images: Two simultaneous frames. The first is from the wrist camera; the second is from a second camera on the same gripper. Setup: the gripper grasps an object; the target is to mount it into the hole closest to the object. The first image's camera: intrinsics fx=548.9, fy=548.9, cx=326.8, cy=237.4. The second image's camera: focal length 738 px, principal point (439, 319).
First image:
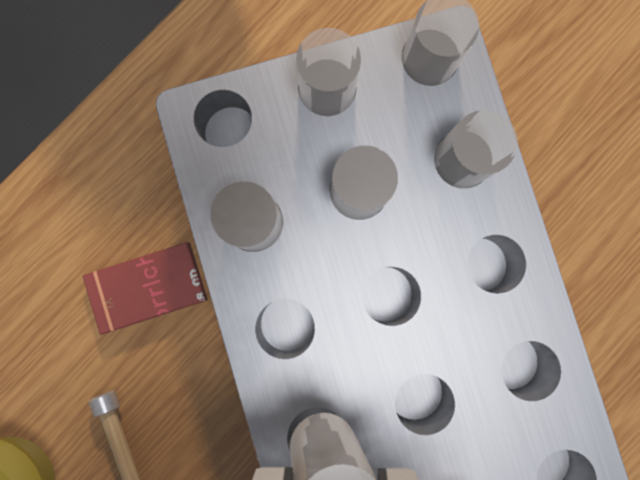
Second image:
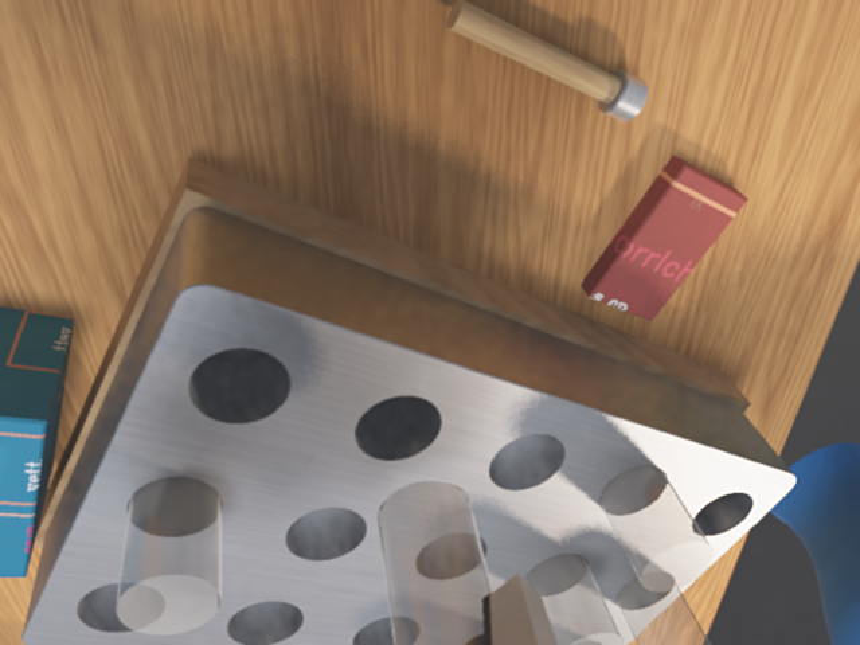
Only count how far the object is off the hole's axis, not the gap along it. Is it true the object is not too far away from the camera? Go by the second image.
No
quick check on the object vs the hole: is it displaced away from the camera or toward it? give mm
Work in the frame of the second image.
away from the camera, 4 mm
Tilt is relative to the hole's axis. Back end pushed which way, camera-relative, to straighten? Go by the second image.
Toward the camera.
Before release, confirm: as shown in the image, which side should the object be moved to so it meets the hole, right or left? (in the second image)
Left
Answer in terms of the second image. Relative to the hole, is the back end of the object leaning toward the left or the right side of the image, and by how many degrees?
Toward the left side, 4 degrees
